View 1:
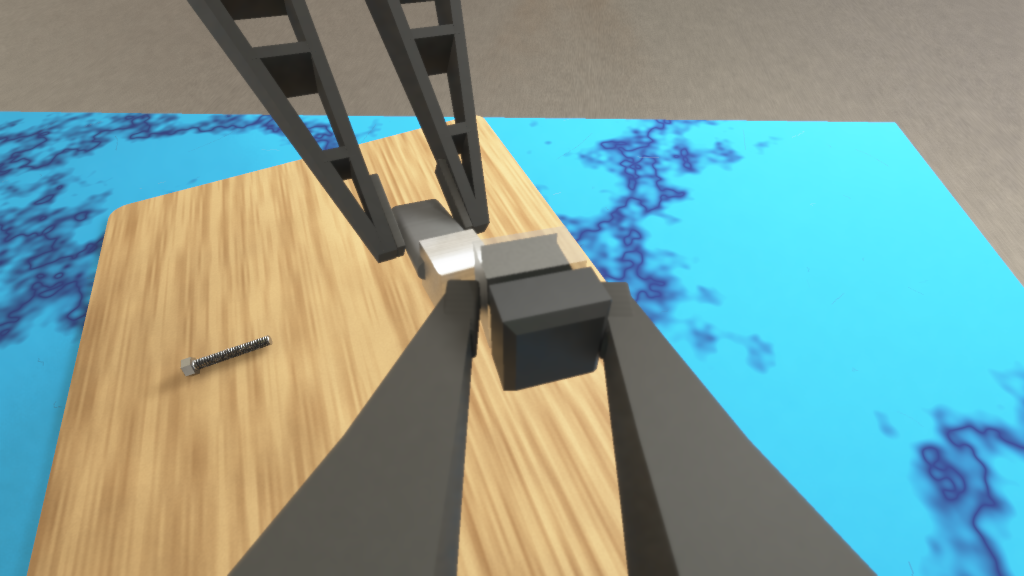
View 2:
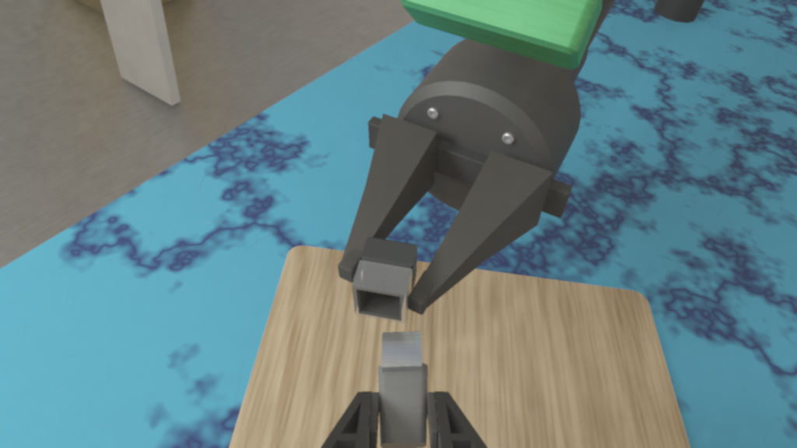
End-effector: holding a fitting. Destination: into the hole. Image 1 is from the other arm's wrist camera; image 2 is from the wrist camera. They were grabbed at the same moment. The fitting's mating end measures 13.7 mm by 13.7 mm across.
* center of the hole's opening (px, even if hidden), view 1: (519, 269)
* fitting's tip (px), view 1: (468, 290)
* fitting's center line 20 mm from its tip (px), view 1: (437, 242)
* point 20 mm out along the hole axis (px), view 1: (495, 217)
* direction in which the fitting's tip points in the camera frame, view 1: [0.48, 0.62, -0.63]
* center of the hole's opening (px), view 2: (379, 305)
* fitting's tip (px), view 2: (402, 340)
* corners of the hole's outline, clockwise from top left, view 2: (358, 290), (399, 297), (399, 319), (360, 312)
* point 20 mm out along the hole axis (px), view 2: (366, 355)
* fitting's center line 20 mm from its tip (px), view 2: (403, 393)
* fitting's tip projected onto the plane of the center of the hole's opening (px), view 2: (406, 324)
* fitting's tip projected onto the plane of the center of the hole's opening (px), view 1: (475, 310)
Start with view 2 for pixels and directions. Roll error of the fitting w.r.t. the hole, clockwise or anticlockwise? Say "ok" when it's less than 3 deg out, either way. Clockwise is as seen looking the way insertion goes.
anticlockwise
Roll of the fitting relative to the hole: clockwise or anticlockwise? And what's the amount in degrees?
4.2 deg anticlockwise
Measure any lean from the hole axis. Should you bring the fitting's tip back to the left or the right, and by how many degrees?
The right, 11.5°
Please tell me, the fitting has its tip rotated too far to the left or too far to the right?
Too far to the left.
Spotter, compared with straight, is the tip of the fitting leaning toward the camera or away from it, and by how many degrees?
Away from the camera, 1.9°
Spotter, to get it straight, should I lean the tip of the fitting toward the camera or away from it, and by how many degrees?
Toward the camera, 1.9°
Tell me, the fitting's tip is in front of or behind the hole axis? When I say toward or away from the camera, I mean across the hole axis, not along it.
behind
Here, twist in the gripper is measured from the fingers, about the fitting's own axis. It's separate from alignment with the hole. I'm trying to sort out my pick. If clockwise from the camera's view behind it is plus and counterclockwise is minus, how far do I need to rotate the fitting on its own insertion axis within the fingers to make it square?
4.2°
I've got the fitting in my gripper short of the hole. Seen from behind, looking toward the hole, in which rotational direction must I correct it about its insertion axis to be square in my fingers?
Clockwise
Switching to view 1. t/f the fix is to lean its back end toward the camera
false
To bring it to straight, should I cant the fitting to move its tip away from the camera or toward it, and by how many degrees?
Tip toward the camera, 3.2°
